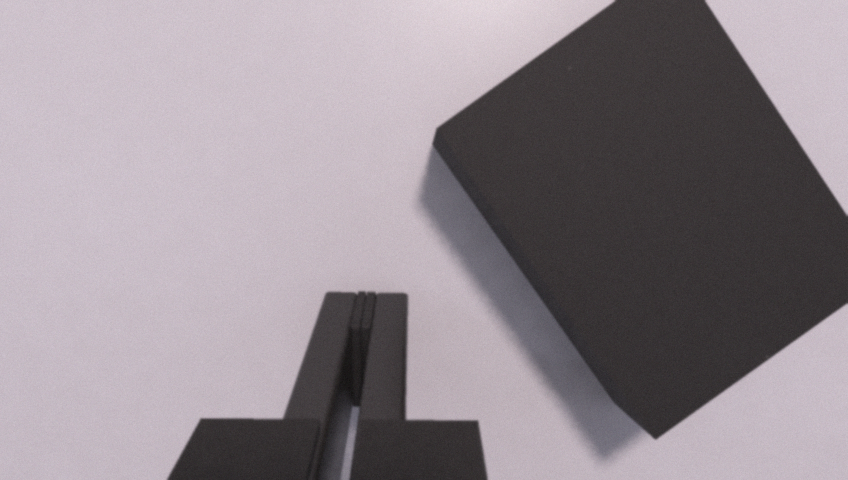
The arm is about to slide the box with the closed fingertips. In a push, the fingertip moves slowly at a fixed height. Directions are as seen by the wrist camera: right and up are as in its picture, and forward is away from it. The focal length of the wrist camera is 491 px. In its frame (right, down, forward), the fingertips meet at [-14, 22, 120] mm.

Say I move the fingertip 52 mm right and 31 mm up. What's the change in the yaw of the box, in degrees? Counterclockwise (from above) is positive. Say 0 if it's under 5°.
-20

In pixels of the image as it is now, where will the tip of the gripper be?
[581, 200]

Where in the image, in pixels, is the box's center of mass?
[641, 204]

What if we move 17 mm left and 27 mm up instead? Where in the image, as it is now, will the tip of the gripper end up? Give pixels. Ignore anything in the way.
[299, 218]

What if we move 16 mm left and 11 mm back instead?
[291, 336]
